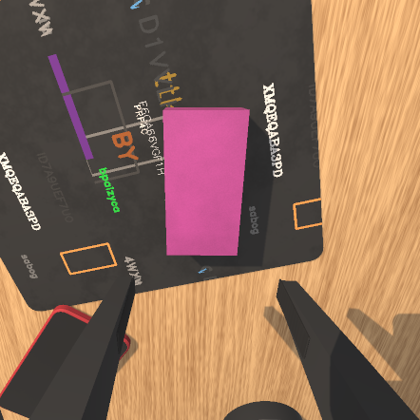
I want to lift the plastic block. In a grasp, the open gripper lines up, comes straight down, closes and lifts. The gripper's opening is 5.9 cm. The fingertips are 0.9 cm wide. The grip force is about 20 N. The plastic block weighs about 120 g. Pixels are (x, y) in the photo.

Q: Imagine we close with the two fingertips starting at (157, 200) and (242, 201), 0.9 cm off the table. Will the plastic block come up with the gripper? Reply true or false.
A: true
